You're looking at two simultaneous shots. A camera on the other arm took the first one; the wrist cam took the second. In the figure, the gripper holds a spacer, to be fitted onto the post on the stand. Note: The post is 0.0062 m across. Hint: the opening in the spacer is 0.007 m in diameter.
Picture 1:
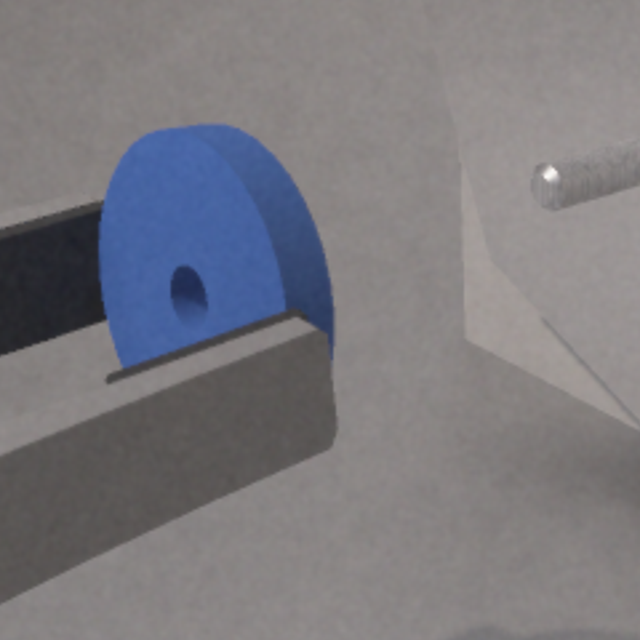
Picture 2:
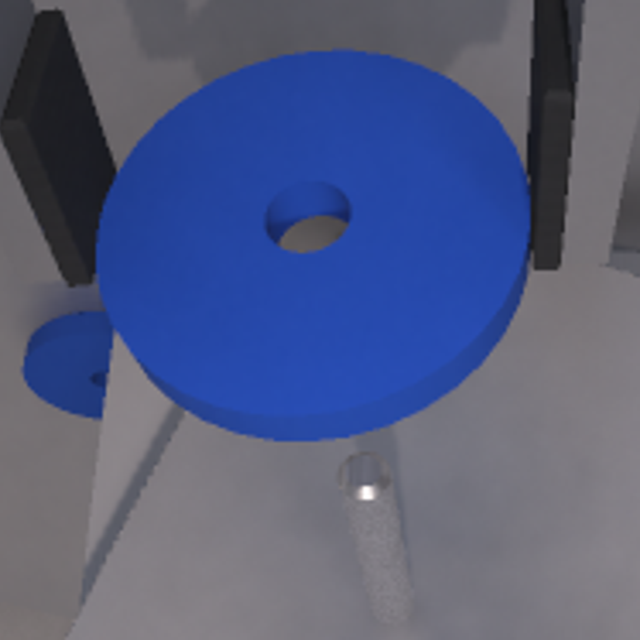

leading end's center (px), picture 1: (237, 287)
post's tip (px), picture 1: (540, 189)
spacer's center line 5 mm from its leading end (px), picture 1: (193, 296)
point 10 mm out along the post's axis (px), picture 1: (472, 209)
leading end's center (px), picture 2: (318, 250)
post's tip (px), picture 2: (363, 471)
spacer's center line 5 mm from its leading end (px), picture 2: (308, 219)
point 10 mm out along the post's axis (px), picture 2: (354, 429)
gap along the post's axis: 40 mm
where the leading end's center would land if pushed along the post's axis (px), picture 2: (363, 461)
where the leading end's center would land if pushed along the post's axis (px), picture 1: (541, 198)

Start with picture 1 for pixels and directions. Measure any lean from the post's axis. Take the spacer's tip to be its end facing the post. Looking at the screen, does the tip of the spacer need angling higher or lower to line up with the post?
Higher

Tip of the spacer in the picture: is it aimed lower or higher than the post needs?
lower

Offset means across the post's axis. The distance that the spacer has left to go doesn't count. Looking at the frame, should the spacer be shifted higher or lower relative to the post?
Higher

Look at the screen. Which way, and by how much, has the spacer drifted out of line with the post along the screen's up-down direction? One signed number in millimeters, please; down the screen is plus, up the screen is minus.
+1 mm

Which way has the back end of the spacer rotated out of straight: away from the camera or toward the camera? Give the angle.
Toward the camera, 4°

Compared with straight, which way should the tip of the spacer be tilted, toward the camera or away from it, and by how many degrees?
Toward the camera, 4°
